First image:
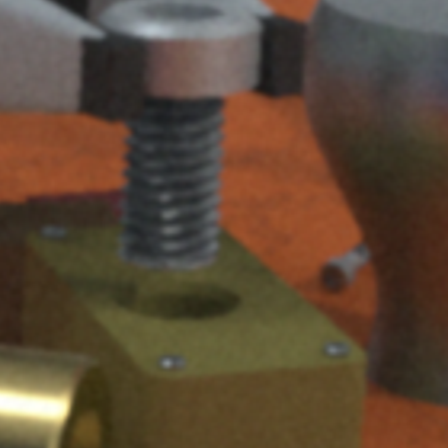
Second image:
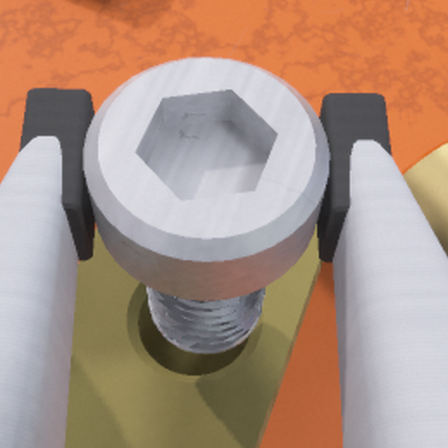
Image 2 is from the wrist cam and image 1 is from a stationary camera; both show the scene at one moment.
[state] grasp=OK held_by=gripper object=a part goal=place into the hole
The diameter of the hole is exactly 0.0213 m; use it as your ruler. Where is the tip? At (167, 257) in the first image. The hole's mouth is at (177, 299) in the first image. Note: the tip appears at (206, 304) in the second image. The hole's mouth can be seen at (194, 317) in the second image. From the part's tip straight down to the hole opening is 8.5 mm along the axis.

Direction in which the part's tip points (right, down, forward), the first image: [-0.06, 0.99, 0.10]
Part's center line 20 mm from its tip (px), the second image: (206, 251)
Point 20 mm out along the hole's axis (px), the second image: (193, 269)
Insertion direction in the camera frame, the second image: [-0.04, 0.48, 0.88]
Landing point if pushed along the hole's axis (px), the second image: (205, 322)
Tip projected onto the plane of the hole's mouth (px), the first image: (165, 300)

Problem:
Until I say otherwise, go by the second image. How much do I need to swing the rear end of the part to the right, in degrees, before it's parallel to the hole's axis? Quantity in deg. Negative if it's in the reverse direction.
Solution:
0

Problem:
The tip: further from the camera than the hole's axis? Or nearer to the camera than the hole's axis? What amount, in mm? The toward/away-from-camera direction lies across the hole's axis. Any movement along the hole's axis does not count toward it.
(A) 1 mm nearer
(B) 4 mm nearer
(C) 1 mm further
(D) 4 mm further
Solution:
A

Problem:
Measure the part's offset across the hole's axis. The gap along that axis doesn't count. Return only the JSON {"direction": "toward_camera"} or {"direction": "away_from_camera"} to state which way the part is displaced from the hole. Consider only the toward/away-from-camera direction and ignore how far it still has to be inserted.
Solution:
{"direction": "toward_camera"}
